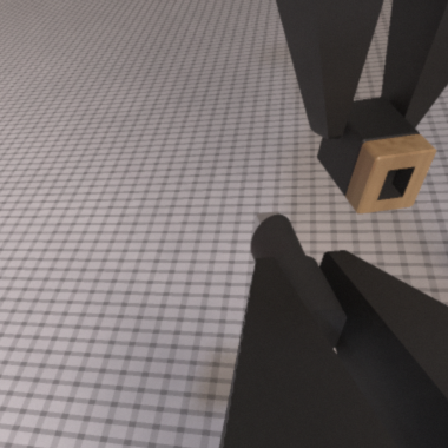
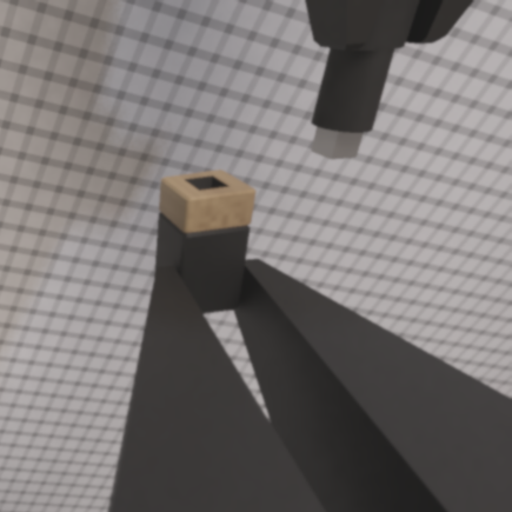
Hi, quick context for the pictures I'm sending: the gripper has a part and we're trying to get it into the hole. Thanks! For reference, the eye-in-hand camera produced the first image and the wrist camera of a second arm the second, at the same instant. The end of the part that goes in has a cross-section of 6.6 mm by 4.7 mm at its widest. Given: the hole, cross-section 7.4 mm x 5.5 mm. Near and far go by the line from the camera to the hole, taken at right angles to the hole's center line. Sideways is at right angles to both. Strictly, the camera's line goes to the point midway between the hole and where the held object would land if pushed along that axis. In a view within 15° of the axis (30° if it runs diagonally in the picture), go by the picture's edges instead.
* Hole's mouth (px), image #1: (395, 184)
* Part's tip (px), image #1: (264, 224)
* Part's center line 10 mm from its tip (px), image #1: (277, 253)
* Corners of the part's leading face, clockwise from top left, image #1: (255, 213), (278, 210), (272, 235), (250, 237)
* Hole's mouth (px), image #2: (206, 182)
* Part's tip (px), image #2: (332, 154)
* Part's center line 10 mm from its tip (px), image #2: (348, 97)
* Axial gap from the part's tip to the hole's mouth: 0 mm
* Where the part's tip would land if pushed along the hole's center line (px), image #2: (332, 156)
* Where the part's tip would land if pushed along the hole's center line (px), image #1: (263, 223)
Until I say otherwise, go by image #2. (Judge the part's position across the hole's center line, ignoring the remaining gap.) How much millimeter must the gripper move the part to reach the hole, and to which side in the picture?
20 mm to the left
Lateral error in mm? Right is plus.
20 mm
